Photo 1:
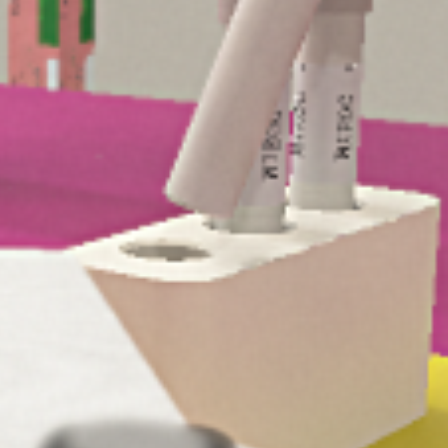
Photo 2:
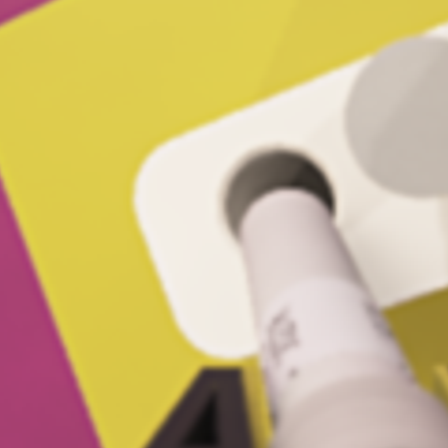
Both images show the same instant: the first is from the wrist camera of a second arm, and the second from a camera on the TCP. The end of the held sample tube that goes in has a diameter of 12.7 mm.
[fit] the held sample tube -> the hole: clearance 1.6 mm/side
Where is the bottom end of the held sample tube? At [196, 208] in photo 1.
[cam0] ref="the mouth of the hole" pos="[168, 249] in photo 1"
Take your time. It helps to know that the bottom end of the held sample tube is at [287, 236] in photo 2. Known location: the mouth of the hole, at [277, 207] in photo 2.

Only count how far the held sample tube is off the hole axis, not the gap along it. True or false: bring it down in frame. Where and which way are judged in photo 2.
False

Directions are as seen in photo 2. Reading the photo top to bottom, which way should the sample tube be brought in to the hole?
Toward the top

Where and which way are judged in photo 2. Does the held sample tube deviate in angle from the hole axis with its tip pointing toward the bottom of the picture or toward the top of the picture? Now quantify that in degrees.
Up, 9 degrees

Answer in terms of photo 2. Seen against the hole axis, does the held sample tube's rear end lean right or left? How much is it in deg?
Right, 17 degrees

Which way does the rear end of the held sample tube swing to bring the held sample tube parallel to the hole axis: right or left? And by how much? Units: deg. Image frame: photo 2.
Left, 17 degrees
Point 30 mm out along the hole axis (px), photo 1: [174, 82]
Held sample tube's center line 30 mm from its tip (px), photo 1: [260, 47]
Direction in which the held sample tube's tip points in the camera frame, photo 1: [-0.32, 0.92, 0.24]
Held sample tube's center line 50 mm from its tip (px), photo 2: [325, 348]
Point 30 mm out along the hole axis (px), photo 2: [219, 216]
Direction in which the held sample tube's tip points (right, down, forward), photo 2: [0.00, -0.29, 0.96]
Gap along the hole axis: 7.9 mm
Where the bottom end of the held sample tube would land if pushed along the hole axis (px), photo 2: [300, 233]
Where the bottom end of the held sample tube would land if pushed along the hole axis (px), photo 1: [194, 251]
